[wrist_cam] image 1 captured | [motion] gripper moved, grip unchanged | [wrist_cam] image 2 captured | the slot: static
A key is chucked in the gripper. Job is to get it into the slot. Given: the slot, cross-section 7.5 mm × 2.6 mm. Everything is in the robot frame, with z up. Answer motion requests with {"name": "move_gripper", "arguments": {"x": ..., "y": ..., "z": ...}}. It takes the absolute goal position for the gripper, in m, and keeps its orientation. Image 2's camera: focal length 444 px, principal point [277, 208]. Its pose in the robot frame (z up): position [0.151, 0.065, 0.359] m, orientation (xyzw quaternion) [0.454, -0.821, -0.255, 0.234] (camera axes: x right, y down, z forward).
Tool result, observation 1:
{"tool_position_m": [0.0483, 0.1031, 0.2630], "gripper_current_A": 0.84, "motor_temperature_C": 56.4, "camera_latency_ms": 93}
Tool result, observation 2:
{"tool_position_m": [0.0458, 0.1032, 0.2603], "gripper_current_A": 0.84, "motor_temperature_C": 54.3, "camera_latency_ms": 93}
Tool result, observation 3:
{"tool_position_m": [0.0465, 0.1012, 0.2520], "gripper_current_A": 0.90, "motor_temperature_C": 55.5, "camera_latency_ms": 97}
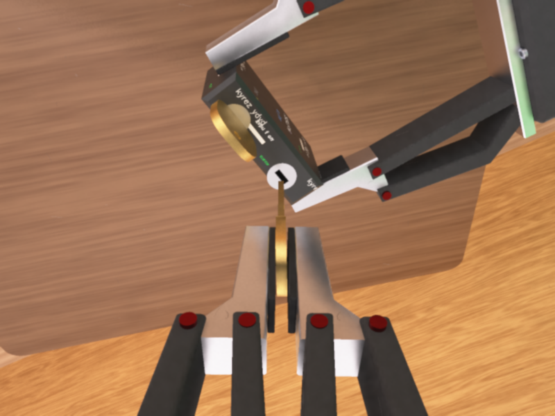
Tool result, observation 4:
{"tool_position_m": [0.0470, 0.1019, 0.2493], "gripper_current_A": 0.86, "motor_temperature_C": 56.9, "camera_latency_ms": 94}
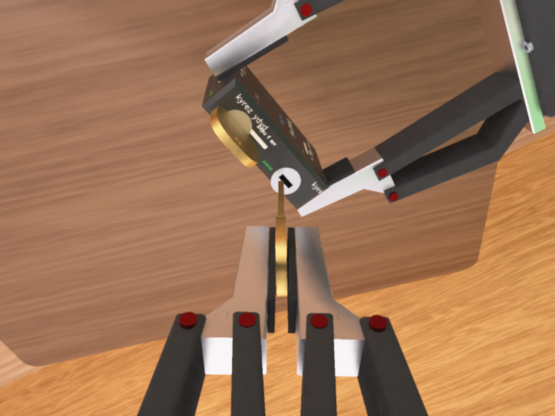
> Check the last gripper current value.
0.86 A
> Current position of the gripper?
[0.0470, 0.1019, 0.2493]
